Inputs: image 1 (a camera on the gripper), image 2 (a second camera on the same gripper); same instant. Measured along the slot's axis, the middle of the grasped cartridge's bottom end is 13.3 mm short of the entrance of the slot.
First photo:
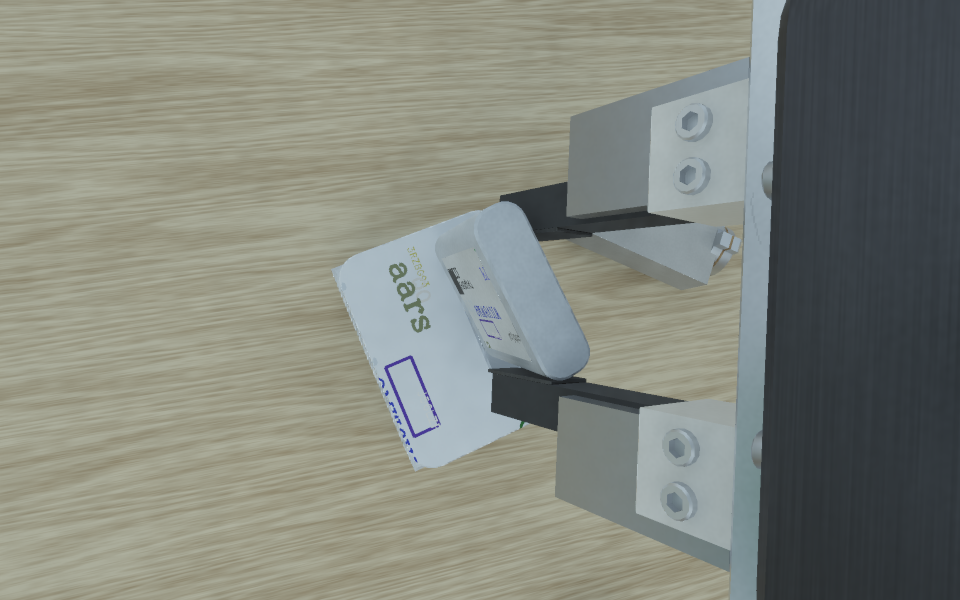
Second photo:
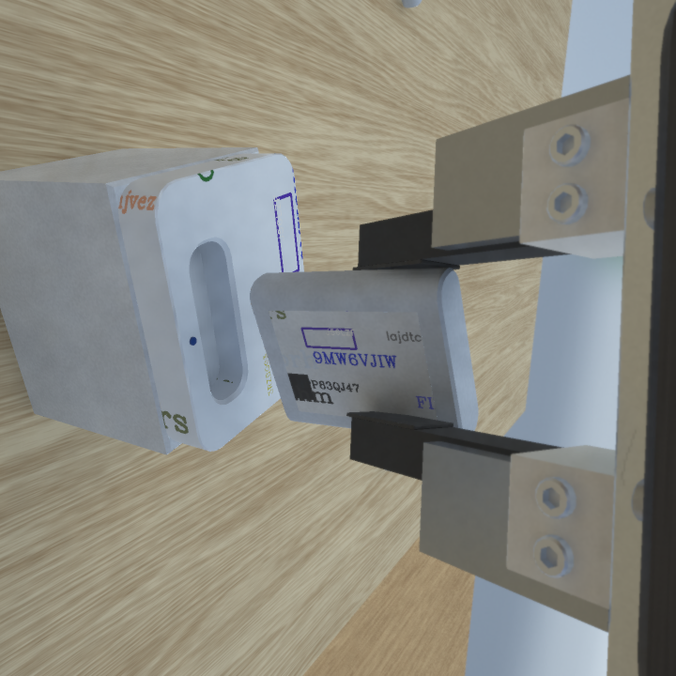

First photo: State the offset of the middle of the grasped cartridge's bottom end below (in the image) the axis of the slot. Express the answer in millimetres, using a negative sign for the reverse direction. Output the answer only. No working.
-4.3

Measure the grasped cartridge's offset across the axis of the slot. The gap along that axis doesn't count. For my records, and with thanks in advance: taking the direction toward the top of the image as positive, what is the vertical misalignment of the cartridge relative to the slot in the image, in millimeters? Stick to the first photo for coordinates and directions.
+4.3 mm

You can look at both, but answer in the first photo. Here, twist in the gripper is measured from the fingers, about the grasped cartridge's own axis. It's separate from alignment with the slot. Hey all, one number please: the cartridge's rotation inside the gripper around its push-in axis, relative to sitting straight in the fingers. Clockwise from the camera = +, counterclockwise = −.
-30.3°

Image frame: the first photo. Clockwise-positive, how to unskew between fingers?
+30.3°

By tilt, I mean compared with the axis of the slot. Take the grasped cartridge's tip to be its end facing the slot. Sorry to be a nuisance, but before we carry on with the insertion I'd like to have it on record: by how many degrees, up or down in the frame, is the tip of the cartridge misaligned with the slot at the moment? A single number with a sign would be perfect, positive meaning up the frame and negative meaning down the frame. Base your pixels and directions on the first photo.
+6.1°

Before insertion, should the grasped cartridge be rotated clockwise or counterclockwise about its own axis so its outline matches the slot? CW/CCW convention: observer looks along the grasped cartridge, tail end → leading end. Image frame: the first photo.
clockwise

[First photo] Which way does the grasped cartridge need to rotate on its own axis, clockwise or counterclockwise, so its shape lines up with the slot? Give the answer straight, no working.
clockwise

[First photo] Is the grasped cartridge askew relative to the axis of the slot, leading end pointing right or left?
left

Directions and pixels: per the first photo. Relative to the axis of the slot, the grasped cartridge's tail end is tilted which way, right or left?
right
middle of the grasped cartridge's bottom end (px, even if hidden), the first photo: [478, 293]
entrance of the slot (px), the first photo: [491, 313]
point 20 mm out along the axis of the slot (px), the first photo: [508, 307]
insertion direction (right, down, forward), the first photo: [-0.20, 0.10, 0.97]
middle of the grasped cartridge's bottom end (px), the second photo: [280, 349]
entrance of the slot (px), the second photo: [221, 324]
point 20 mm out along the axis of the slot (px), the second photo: [289, 335]
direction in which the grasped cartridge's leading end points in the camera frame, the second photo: [-0.86, -0.03, 0.52]
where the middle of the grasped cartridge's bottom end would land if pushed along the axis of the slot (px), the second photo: [236, 341]
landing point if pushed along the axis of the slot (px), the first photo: [469, 298]

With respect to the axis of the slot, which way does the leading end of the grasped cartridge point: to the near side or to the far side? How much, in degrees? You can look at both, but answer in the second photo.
3.4° to the far side

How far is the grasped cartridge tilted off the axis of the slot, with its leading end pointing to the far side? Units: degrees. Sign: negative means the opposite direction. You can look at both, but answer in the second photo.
3.4
